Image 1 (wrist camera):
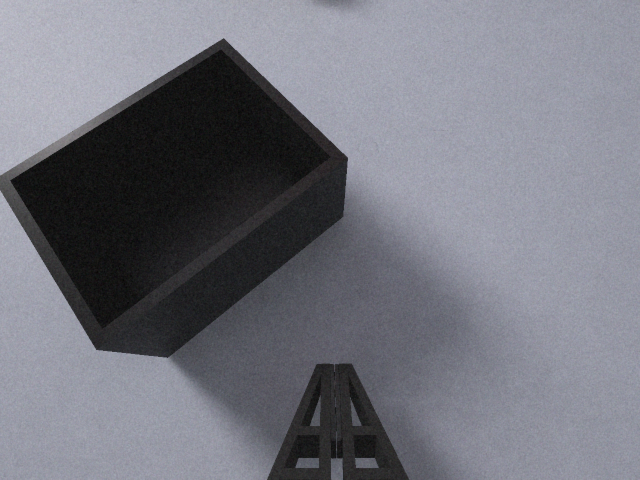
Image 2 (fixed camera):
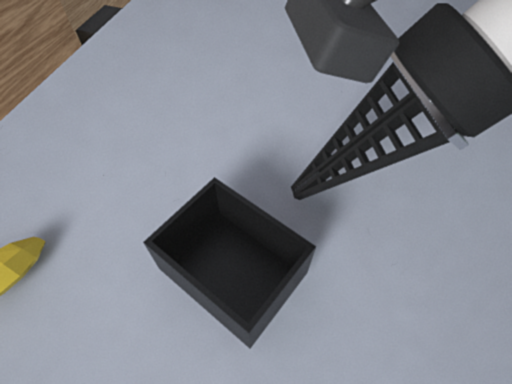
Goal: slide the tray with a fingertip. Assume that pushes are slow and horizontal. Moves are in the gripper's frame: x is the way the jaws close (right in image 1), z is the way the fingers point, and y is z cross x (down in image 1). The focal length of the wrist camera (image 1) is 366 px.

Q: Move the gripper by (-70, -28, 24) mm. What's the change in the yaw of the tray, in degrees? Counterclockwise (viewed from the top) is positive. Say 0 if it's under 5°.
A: -28

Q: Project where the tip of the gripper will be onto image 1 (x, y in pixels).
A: (153, 273)

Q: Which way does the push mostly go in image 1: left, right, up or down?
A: left
